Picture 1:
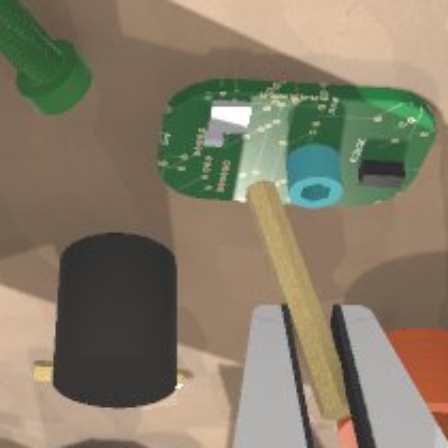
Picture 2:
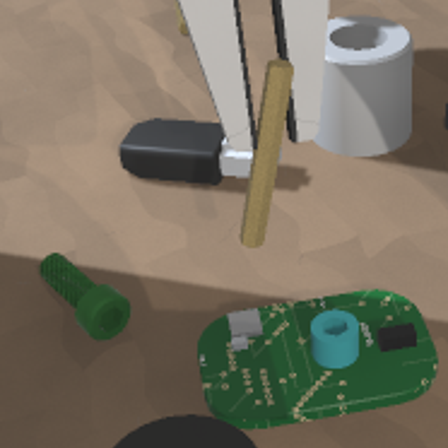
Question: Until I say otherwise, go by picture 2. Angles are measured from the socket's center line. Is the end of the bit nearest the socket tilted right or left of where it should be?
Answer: left
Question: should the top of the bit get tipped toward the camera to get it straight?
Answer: yes
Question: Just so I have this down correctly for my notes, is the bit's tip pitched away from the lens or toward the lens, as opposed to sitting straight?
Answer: Toward
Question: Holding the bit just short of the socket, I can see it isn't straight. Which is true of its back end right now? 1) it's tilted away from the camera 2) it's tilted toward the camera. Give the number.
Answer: 1
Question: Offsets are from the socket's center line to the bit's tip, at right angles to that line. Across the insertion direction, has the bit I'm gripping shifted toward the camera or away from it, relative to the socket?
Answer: It has shifted away from the camera.
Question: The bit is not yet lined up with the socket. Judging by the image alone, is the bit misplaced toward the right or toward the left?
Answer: Toward the left
